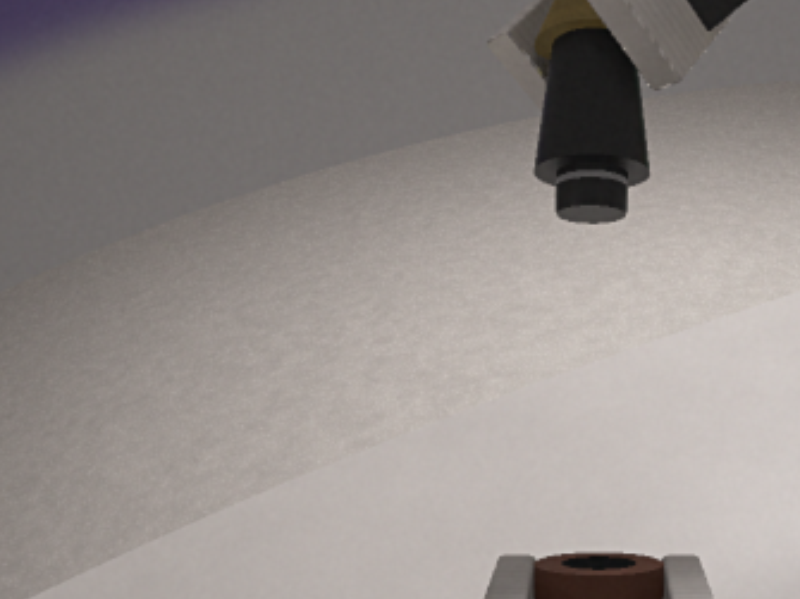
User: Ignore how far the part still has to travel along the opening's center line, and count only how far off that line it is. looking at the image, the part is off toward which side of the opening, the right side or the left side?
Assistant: the left side
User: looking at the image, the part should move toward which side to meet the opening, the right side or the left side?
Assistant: the right side
